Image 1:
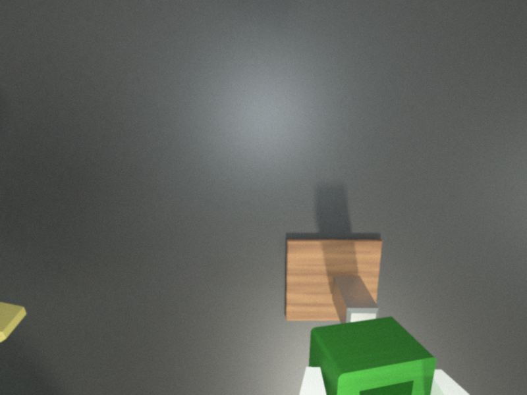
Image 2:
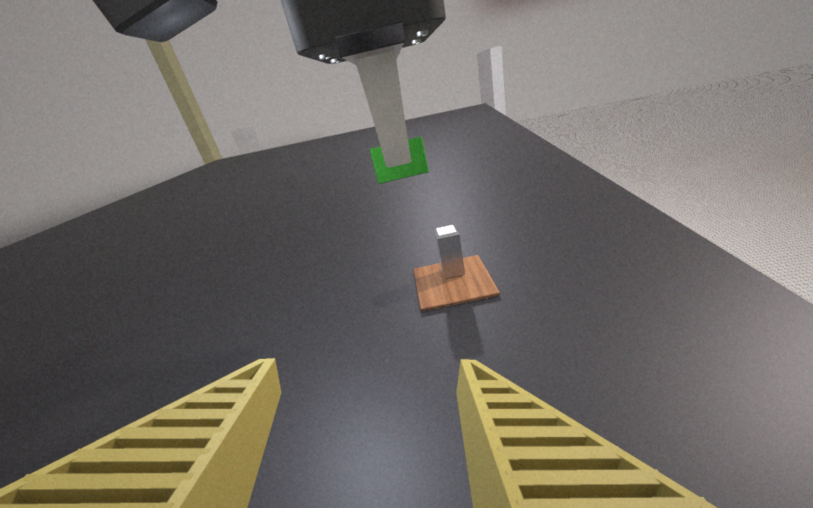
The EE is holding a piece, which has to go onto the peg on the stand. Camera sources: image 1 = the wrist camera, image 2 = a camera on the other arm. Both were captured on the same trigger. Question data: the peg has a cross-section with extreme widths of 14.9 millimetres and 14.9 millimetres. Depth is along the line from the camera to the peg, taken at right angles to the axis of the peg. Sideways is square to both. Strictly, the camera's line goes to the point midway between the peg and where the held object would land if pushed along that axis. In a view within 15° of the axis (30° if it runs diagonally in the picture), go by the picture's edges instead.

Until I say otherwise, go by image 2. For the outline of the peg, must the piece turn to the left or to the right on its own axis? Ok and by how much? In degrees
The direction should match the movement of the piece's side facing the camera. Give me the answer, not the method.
Right, 1 deg

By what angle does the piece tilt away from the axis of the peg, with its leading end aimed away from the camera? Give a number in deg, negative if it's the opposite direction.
-14

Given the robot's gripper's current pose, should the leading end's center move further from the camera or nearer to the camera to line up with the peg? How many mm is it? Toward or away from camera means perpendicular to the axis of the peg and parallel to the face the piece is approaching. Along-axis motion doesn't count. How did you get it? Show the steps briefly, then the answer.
Image 2: leading end at (403, 177), peg at (446, 230)
Image 1: leading end at (349, 359), peg at (362, 324)
Let g be the gap along the axis, d the offset away from image 2's camera, and s the offset to the right in image 2
s ≈ -19.6 mm
In image 2 it looks 33.0 mm out along the axis: 0.91 g + 0.41 d + 0.02 s = 33.0
In image 1 it looks -8.4 mm across the axis (right is positive): 0.87 d - 0.49 s = -8.4
Solving: g = 46.0 mm, d = -20.7 mm
Final answer: Further, 20.7 mm
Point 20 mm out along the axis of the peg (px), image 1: (377, 355)
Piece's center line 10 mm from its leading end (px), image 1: (367, 385)
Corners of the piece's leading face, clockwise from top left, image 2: (378, 184), (381, 182), (426, 172), (429, 172)
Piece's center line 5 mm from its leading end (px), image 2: (401, 168)
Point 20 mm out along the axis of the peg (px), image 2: (441, 202)
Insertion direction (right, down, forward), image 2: [0.20, 0.87, 0.46]
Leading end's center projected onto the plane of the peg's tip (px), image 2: (418, 249)
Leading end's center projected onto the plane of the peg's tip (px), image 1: (323, 284)
